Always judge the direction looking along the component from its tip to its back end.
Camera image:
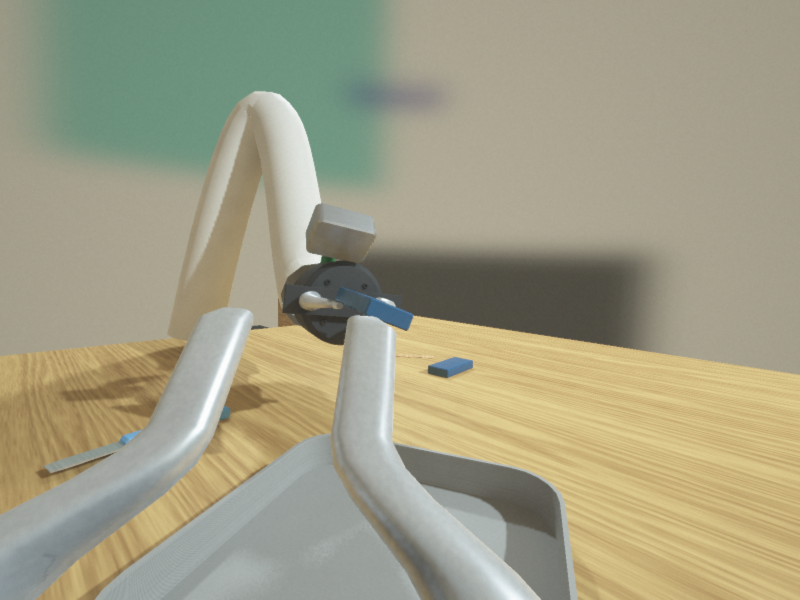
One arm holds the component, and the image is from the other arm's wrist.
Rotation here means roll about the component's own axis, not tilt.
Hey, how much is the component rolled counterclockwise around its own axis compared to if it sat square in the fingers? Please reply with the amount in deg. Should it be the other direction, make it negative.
-16

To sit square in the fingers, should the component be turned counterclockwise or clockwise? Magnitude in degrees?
Counterclockwise, 16°
